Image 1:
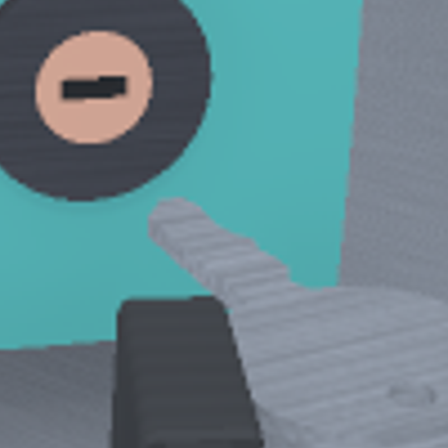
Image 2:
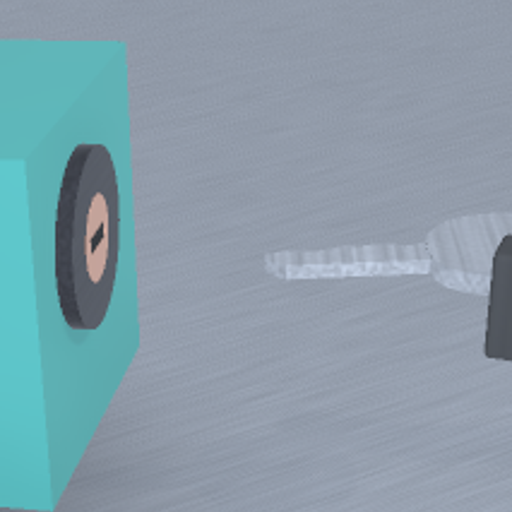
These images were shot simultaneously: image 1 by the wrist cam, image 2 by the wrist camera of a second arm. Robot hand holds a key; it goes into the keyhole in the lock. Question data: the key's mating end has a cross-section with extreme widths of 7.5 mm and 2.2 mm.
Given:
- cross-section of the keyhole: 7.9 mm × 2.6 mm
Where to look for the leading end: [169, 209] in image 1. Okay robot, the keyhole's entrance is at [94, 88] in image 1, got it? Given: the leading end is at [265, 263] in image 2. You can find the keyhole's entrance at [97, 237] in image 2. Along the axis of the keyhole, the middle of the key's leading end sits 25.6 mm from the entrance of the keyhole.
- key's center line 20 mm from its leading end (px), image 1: [267, 291]
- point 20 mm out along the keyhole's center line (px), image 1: [139, 155]
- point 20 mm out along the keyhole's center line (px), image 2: [226, 243]
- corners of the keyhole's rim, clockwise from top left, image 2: [103, 220], [104, 236], [91, 255], [90, 239]
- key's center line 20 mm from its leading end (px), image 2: [399, 257]
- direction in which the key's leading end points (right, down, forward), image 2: [-0.99, 0.03, 0.11]
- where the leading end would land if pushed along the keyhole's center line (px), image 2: [101, 255]
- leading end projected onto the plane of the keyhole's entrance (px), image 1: [108, 117]

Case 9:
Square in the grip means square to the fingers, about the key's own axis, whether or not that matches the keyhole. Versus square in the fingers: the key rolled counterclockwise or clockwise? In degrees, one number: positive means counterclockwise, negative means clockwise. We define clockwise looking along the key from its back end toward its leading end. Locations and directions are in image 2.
0

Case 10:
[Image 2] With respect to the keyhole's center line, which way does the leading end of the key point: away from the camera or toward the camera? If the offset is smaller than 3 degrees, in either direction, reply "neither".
toward

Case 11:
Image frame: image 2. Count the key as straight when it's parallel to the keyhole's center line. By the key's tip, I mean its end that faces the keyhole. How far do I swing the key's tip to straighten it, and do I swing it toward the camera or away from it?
9°, away from the camera

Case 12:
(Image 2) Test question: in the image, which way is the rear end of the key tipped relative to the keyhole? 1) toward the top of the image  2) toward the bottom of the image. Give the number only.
1

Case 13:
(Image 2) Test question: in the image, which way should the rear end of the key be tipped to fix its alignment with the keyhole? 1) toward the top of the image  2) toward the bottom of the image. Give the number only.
2

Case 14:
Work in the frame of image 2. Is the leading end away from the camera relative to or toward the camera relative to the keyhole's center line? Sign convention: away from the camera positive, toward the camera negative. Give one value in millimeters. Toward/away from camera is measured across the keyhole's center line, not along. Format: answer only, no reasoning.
3.1

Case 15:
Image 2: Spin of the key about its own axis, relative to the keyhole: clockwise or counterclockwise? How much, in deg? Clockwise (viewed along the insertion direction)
0 degrees

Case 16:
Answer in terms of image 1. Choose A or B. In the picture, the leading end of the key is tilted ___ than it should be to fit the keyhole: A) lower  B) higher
A

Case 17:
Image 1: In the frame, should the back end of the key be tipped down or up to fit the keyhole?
down
